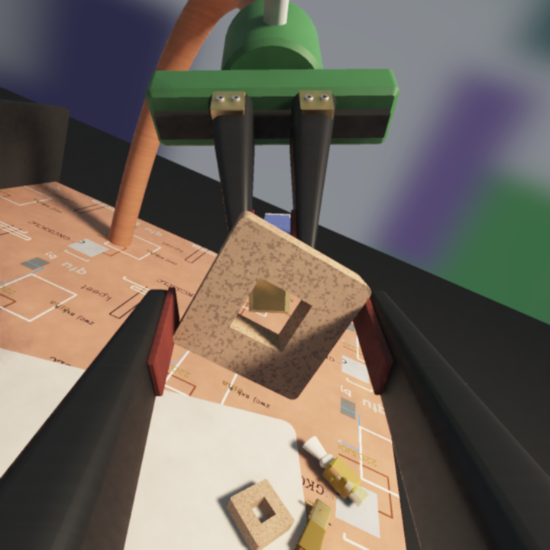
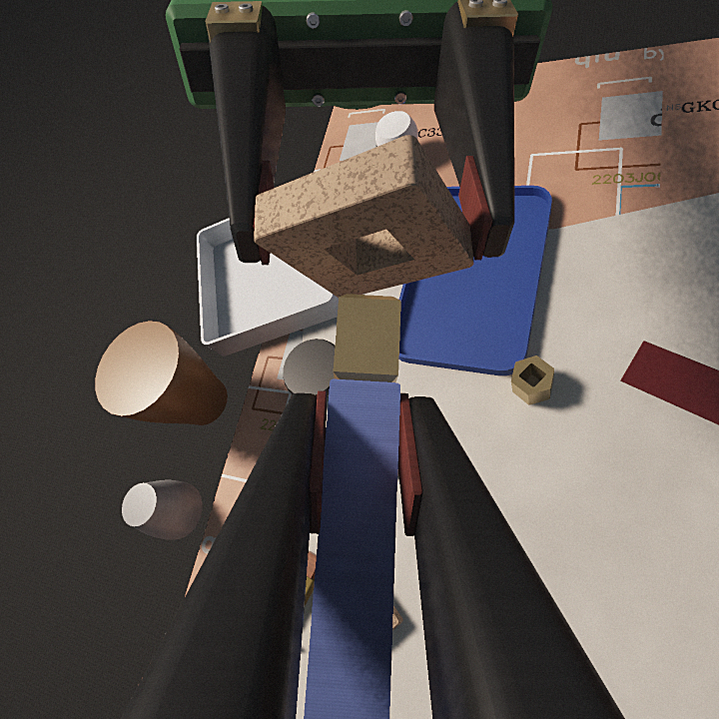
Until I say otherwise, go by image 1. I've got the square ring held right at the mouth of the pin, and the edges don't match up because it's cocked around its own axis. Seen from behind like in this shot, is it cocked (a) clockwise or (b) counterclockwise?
a
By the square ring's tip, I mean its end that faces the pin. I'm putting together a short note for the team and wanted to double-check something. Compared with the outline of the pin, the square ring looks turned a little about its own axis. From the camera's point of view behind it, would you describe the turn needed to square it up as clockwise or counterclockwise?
Counterclockwise
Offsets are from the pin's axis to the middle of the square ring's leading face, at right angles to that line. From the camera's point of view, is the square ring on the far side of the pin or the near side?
The near side
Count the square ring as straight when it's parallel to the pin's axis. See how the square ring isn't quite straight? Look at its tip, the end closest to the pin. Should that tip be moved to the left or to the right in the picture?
Right
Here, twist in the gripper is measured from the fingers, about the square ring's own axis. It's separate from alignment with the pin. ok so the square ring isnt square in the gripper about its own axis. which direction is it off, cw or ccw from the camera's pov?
cw
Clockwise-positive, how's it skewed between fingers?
+29°
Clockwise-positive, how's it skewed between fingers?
+29°
